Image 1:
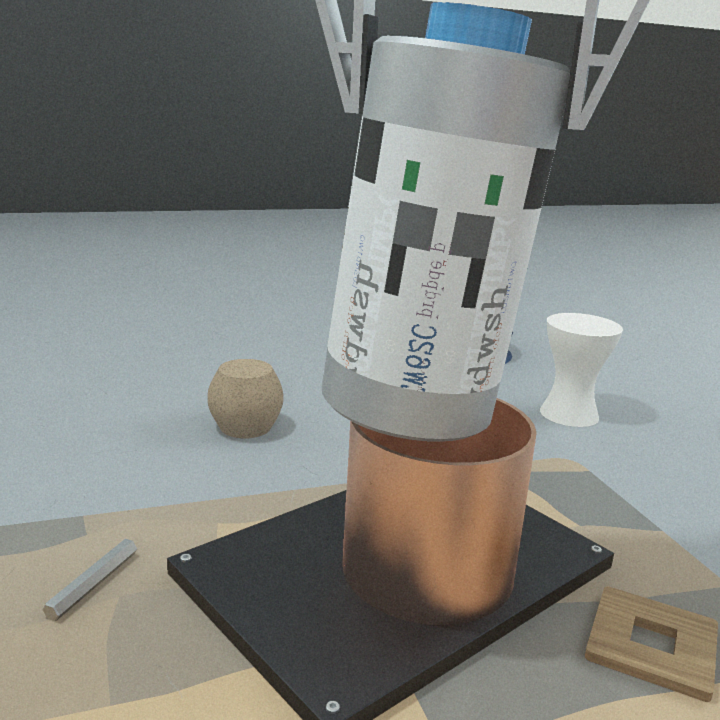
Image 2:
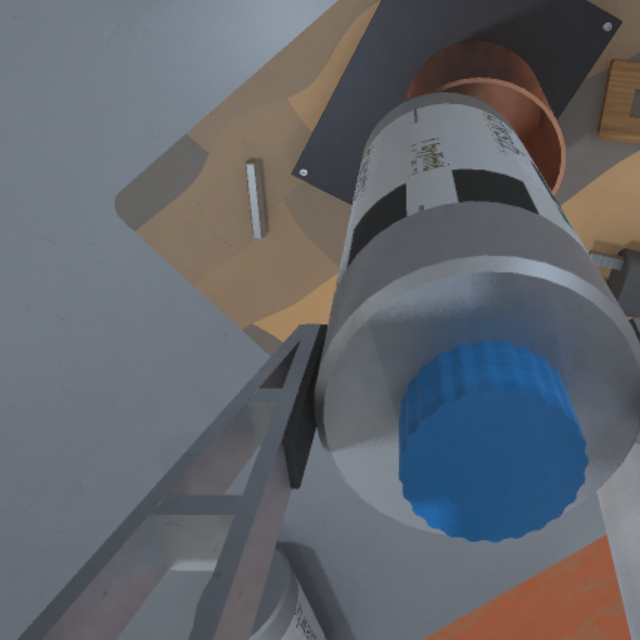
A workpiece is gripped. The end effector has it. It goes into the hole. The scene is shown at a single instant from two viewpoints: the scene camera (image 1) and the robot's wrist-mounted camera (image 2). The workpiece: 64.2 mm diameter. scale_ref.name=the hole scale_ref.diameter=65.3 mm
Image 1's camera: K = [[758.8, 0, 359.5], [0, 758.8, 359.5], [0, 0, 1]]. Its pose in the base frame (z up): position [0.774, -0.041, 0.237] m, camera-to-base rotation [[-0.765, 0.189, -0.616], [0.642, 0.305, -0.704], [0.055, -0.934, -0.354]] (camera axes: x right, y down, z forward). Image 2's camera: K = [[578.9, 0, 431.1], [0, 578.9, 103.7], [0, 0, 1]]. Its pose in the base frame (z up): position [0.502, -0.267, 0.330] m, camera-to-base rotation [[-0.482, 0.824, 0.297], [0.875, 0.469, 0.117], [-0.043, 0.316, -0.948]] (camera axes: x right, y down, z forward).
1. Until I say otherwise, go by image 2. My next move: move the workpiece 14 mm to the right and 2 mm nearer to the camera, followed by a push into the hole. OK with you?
Not yet. Tilt the workpiece's back end 5.1° to the left and 3.2° further from the camera, pivoting on its leading end. Then make that move, and push it straight in.
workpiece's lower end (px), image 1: [405, 404]
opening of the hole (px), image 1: [442, 420]
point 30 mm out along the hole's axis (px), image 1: [450, 344]
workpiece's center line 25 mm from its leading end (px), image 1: [417, 342]
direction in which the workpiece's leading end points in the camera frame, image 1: [-0.16, 0.93, 0.33]
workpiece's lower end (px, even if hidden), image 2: [442, 170]
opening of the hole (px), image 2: [478, 160]
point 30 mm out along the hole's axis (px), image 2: [481, 195]
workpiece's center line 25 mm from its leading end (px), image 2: [447, 196]
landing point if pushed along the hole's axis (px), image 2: [443, 165]
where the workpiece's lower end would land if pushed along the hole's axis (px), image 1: [404, 415]
